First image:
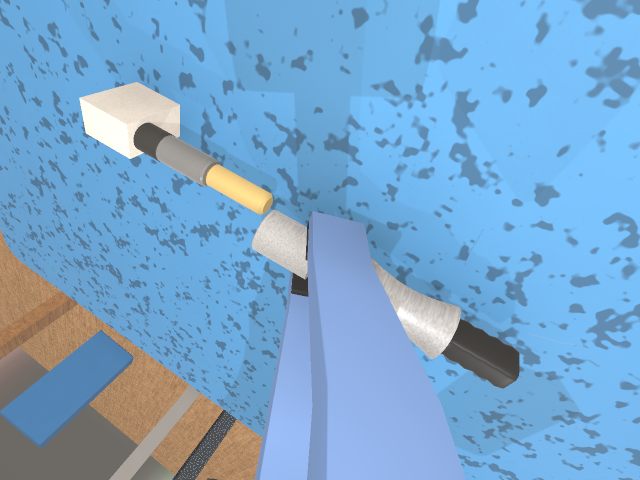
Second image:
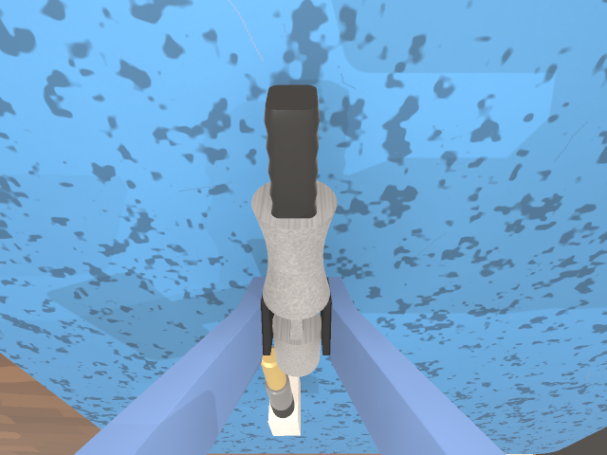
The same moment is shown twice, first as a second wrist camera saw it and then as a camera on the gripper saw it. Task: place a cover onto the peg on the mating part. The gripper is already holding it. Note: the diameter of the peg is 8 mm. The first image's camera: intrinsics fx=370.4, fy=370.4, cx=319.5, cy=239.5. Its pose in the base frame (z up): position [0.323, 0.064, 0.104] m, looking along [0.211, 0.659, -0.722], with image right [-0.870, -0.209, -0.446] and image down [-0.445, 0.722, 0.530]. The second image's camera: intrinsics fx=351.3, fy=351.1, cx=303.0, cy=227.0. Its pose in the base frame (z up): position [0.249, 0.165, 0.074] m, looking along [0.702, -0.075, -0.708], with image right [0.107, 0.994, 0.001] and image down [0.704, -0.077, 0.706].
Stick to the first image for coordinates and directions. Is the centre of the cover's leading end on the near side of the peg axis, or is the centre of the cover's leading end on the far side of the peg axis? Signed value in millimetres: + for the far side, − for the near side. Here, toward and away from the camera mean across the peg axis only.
6.5
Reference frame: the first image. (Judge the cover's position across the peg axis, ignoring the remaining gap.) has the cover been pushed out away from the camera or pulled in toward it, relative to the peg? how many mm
pushed out away from the camera, 6.5 mm
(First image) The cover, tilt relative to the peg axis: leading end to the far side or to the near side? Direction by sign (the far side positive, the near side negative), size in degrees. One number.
-4
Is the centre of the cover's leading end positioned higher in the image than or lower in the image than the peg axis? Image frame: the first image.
Lower
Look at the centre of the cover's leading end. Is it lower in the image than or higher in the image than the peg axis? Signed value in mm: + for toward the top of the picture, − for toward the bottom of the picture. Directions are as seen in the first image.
-7.6
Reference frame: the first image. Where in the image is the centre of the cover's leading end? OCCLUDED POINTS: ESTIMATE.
(263, 229)
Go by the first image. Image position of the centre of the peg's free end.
(267, 205)
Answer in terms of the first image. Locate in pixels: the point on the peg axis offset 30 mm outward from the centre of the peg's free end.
(347, 250)
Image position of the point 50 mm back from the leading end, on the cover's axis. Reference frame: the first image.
(391, 302)
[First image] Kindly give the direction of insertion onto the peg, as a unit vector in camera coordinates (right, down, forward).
[-0.86, -0.49, 0.17]
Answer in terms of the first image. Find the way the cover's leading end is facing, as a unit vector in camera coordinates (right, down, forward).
[-0.87, -0.49, 0.10]
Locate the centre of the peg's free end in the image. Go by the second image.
(270, 355)
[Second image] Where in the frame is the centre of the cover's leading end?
(297, 355)
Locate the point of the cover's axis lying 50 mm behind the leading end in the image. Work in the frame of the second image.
(295, 259)
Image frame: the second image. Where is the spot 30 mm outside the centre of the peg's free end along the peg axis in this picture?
(258, 310)
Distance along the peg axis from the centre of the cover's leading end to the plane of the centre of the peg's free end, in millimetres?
0.7 mm
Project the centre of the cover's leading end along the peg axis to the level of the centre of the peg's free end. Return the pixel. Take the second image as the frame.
(297, 356)
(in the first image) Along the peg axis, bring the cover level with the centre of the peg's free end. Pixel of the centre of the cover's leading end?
(262, 228)
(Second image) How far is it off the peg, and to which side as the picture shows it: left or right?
9.5 mm to the right
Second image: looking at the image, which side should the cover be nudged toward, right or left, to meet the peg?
left
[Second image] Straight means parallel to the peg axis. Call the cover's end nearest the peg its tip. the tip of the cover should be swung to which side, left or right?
right
